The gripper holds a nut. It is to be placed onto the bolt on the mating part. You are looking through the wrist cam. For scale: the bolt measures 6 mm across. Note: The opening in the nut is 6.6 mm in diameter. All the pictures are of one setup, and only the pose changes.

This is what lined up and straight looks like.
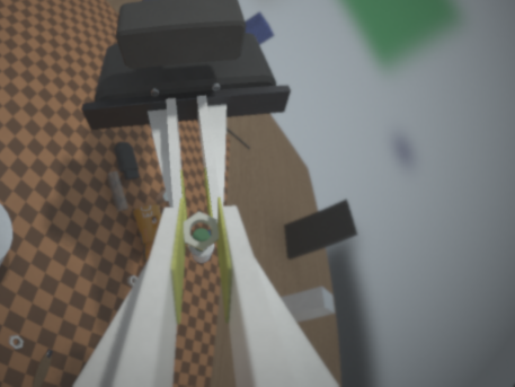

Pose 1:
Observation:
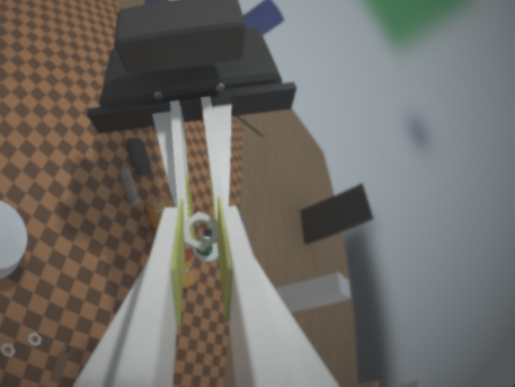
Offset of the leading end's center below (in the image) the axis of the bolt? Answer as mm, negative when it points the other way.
-3
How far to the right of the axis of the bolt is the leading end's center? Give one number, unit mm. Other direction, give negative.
0
